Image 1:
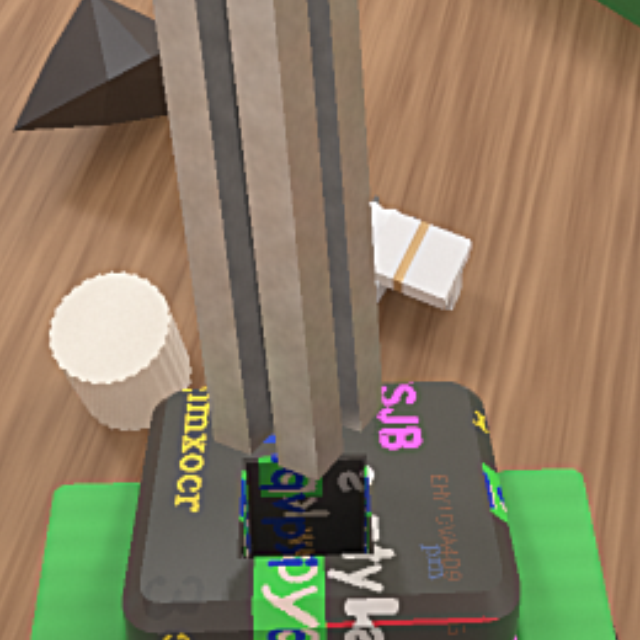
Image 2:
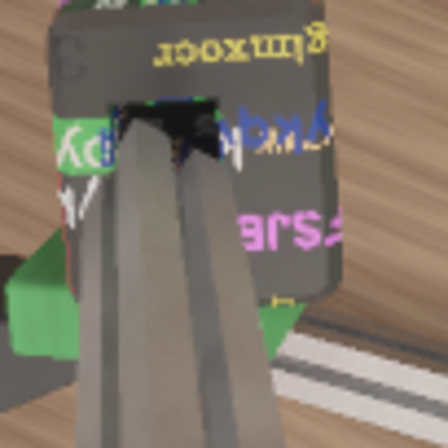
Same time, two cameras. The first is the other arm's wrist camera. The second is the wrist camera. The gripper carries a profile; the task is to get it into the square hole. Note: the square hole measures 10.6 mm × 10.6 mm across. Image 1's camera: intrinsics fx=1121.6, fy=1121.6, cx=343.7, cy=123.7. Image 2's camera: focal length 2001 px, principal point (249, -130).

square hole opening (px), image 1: (305, 503)
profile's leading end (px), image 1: (300, 423)
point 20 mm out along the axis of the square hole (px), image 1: (299, 318)
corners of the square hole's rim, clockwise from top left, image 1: (246, 460), (363, 456), (370, 551), (241, 555)
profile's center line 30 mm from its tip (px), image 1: (265, 81)
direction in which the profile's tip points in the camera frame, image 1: [0.07, 0.91, 0.40]
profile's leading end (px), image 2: (155, 187)
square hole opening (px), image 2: (166, 153)
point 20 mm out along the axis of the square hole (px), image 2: (155, 231)
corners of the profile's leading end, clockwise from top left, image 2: (134, 117), (228, 166), (177, 257), (83, 209)
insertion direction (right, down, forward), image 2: [0.01, -0.20, 0.98]
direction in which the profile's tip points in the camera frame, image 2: [-0.07, -0.14, 0.99]
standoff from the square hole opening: 10 mm
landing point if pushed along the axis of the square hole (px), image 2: (161, 152)
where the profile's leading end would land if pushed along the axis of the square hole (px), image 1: (302, 508)

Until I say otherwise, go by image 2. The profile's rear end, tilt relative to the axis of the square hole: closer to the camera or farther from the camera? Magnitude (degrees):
closer, 4°

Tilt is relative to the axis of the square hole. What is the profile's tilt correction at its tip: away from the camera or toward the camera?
The tip needs 4° toward the camera.

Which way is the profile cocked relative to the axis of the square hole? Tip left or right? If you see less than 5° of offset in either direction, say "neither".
neither

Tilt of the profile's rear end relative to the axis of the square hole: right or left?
right

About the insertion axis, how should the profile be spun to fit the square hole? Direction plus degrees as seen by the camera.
CCW 33°

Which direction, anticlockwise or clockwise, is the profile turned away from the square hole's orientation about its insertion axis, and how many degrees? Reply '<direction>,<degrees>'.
clockwise,33
